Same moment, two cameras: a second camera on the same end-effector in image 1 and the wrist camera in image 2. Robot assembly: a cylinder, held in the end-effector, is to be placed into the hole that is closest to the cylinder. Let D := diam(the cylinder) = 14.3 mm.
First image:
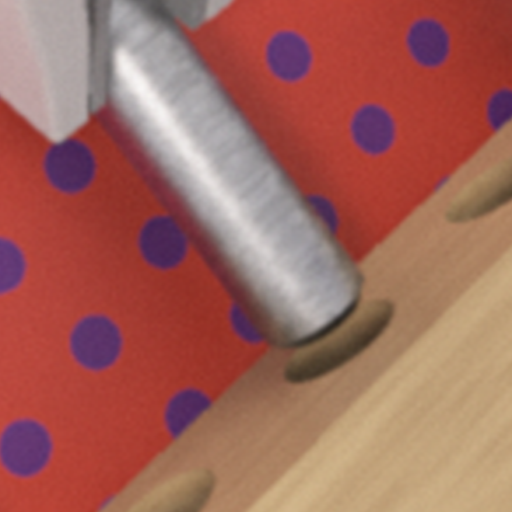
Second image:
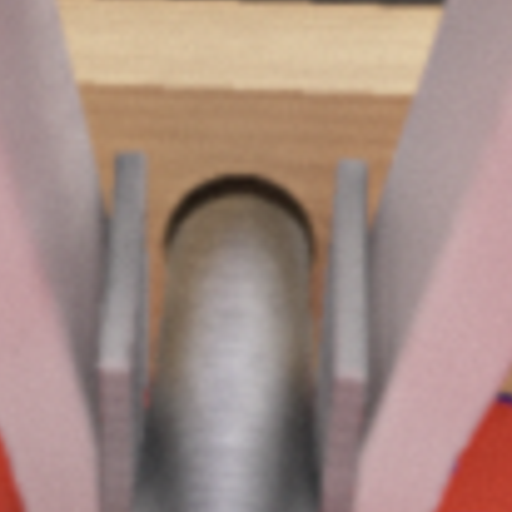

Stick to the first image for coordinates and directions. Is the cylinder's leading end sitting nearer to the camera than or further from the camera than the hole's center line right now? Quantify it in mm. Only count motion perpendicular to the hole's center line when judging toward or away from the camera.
0 mm
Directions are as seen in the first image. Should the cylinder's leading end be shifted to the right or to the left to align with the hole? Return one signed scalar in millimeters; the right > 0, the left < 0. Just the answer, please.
0
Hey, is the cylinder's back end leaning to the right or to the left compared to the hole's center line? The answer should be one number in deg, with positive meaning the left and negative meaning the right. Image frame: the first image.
0
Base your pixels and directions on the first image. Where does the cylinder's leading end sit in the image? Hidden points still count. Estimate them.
(323, 321)
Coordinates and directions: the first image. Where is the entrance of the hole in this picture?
(338, 340)
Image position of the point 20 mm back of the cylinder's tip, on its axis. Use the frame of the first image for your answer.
(226, 191)
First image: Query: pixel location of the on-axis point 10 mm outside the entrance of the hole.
(290, 276)
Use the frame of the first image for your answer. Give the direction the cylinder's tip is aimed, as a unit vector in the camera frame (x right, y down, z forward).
[0.60, 0.79, 0.12]
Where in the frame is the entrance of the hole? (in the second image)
(238, 249)
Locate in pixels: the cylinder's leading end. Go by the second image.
(239, 258)
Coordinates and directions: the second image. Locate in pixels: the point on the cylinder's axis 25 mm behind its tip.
(234, 350)
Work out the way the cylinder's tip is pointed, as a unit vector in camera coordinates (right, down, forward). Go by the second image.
[0.05, -0.51, 0.86]
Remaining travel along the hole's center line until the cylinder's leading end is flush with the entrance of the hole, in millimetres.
3 mm
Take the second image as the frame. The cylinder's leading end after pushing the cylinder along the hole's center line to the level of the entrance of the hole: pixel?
(240, 248)
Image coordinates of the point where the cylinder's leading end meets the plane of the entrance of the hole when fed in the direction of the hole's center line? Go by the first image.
(338, 341)
